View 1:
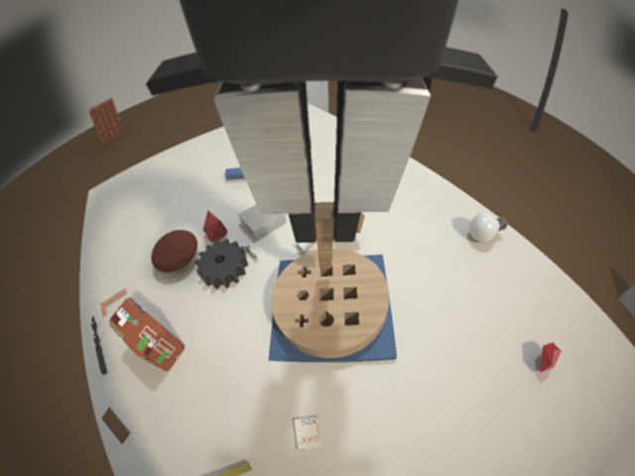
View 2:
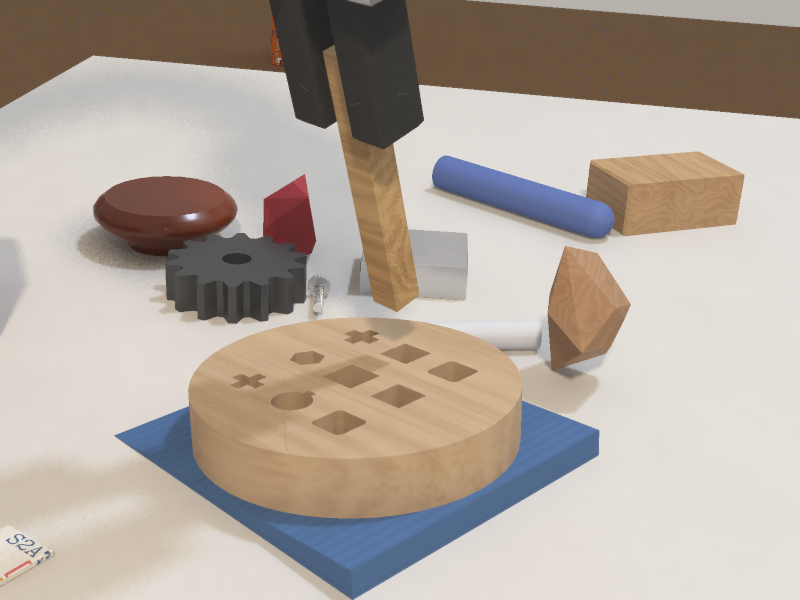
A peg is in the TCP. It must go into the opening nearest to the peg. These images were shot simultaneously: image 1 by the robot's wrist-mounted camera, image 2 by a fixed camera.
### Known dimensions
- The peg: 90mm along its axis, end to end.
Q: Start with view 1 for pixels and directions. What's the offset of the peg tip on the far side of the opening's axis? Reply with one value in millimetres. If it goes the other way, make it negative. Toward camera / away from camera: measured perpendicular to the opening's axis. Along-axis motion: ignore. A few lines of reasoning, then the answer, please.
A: View 1: leading end at [325, 261], opening at [326, 271]
View 2: leading end at [396, 298], opening at [405, 353]
Let g be the gap along the axis, d the offset away from view 1's camera, and s the offset to the right in view 1
s ≈ 0.4 mm
In view 1 it looks 8.0 mm out along the axis: 0.57 g + 0.82 d = 8.0
In view 2 it looks 18.2 mm out along the axis: 0.92 g + 0.32 d - 0.24 s = 18.2
Solving: g = 21.8 mm, d = -5.4 mm
=> -5.4

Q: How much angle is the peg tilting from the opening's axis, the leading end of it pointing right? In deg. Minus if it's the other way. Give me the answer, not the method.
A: -3

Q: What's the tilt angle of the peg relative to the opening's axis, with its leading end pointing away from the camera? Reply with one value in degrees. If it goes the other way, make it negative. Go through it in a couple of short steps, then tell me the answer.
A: If it were straight, the peg would be seen about 37° from end-on
It's seen about 19° from end-on
Its back end leans 37 - 19 = 18° towards the camera, so its leading end points away from the camera
=> 18
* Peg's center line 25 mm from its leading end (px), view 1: [325, 251]
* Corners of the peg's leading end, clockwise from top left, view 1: [319, 256], [331, 256], [331, 267], [319, 267]
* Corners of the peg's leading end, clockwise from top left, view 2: [373, 301], [395, 284], [419, 294], [397, 312]
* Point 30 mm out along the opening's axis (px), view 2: [405, 269]
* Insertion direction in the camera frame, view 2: [0.01, 0.93, 0.36]
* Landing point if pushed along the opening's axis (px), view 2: [397, 358]
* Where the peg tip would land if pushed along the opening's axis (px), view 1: [327, 275]

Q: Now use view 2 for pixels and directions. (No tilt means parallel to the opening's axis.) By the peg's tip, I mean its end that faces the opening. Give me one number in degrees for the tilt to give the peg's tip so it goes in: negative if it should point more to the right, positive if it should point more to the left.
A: +8°

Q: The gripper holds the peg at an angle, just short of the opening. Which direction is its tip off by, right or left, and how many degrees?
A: Right, 8 degrees
